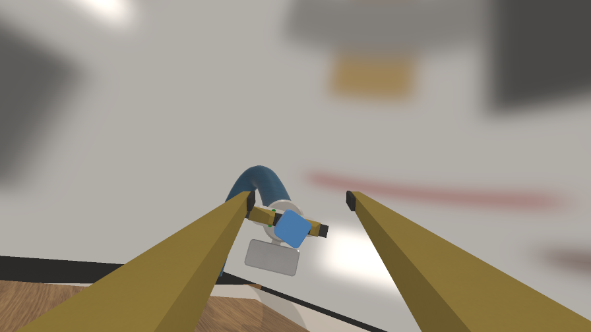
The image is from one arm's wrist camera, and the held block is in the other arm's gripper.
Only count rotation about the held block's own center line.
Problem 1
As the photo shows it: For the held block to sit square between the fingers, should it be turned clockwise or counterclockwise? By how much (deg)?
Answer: counterclockwise, 21°
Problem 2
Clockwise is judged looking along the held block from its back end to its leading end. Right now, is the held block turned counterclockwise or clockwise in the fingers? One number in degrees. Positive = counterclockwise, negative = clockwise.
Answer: 21
